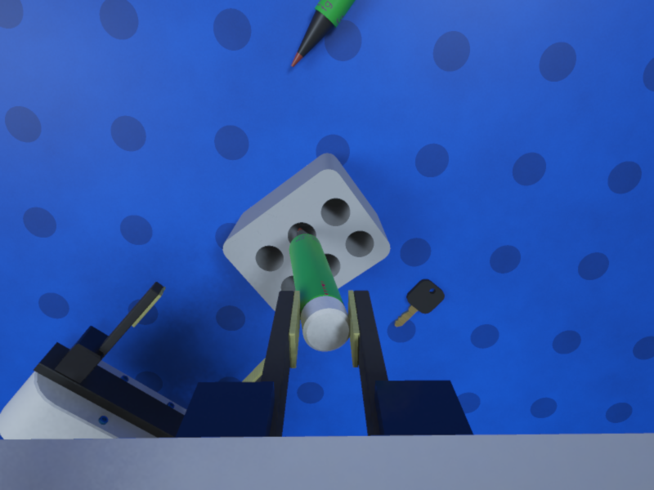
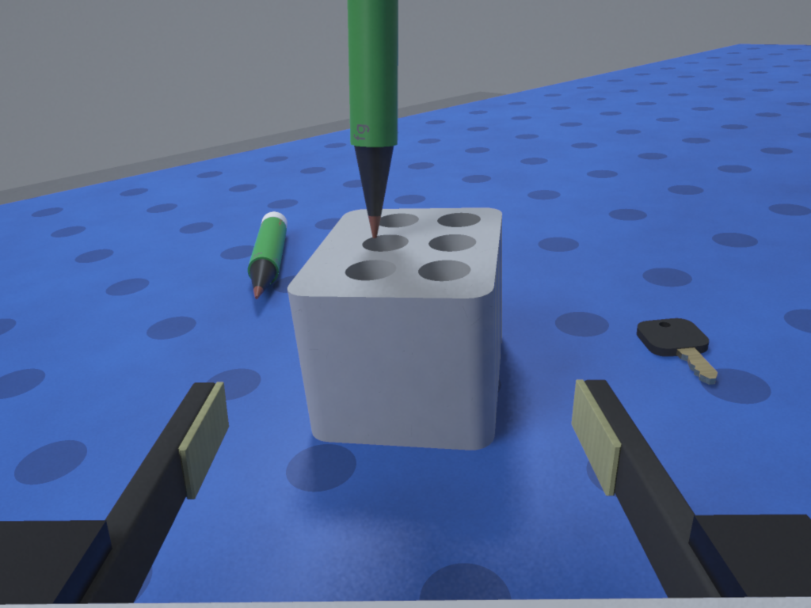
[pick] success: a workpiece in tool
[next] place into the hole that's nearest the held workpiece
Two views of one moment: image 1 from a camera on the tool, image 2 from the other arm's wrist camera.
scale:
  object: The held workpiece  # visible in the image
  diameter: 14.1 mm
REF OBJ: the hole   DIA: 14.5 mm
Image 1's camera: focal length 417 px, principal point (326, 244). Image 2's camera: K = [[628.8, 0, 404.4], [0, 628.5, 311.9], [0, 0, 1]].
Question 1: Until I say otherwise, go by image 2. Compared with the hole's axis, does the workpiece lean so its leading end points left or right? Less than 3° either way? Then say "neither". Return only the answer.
left
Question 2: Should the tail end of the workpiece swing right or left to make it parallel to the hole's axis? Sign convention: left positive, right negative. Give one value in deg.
5
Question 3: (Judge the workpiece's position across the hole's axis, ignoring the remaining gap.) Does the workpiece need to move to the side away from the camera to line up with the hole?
No
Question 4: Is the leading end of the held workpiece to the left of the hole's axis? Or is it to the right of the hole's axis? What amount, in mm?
left, 3.1 mm
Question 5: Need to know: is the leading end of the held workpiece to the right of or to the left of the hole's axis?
left
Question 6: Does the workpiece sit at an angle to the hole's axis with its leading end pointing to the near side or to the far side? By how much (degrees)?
near side, 6°
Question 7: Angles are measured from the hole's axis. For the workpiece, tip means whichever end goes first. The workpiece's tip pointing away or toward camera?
toward
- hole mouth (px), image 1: (302, 235)
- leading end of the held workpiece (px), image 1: (299, 229)
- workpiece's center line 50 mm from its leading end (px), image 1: (310, 268)
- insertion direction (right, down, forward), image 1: [-0.01, -0.36, 0.93]
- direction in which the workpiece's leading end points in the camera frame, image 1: [-0.14, -0.34, 0.93]
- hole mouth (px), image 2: (385, 242)
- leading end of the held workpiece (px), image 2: (374, 237)
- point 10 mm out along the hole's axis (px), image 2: (382, 211)
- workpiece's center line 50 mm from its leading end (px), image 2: (373, 65)
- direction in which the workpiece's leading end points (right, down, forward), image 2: [-0.01, 0.93, 0.36]
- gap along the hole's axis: 1.1 mm
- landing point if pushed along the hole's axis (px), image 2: (375, 241)
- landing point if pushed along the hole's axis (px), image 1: (300, 228)
